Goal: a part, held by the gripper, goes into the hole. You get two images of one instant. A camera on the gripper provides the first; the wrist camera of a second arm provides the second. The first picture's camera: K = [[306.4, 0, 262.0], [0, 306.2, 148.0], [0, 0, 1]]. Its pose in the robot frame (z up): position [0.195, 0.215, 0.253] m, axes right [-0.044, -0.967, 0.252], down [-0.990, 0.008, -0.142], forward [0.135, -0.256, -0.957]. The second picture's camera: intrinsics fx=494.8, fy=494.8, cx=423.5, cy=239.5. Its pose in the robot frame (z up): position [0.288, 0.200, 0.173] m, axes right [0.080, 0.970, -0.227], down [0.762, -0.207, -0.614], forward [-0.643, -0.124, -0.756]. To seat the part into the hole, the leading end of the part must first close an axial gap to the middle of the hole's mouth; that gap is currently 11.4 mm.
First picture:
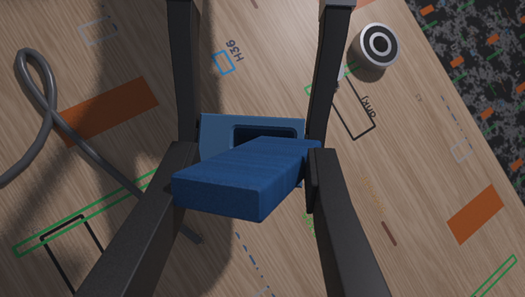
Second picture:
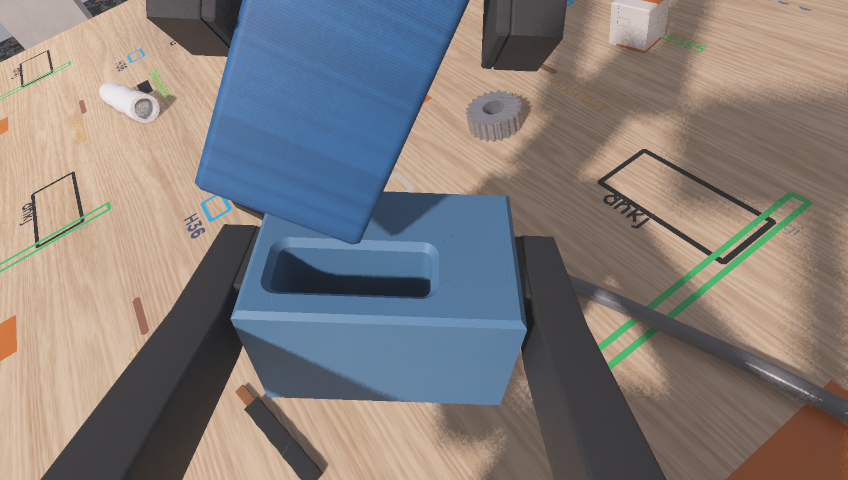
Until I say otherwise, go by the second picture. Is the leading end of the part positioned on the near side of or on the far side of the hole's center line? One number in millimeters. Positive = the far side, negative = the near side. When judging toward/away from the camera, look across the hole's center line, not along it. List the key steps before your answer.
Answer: Tip at [283, 207], hole at [352, 266]
Gap along the axis ≈ 11.4 mm
Pushed straight in, it lands at [293, 244]
Its miss has a component of 32.4 px to the far side
Scale that way ≈ 3.49 px/mm
Offset = 32.4 / 3.49 = 9.3 mm
Answer: +9.3

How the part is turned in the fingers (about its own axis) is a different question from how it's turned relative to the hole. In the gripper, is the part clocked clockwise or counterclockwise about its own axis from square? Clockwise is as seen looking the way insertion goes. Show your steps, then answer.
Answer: Across its tip, its midline runs from [206, 179] to [355, 234]
Square in the fingers, that would run from [207, 177] to [355, 236]
So it's rolled about 3° counterclockwise
Answer: Counterclockwise

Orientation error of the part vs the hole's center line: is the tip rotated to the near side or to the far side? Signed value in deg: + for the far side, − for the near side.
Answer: -14

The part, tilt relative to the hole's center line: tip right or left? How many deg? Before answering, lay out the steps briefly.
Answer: Tip at [283, 207]
30 mm back along its center line: [334, 67]
If it were straight, that would be at [250, 73]
The difference has a component of 84.2 px right
At about 6.06 px/mm, that's 84.2 / 6.06 = 13.9 mm
Its rear end leans asin(13.9 / 30) = 28° that way, so its tip points left
Answer: 28° left

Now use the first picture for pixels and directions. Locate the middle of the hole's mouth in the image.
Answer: [263, 139]

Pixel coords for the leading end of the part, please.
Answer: [289, 148]

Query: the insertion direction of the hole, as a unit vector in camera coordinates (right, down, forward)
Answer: [0.01, 0.11, 0.99]

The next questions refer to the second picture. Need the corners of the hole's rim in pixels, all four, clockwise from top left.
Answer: [279, 242], [431, 247], [431, 292], [266, 286]

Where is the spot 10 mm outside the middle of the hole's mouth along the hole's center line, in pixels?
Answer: [348, 235]

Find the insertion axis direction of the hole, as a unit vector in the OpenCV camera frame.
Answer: [-0.03, 0.66, 0.75]

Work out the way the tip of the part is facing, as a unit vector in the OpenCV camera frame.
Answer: [-0.42, 0.81, 0.42]

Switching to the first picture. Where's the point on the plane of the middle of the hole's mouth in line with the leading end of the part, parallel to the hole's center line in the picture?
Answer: [287, 151]

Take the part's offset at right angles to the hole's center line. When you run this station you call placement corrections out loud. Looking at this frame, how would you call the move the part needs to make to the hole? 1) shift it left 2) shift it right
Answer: 1
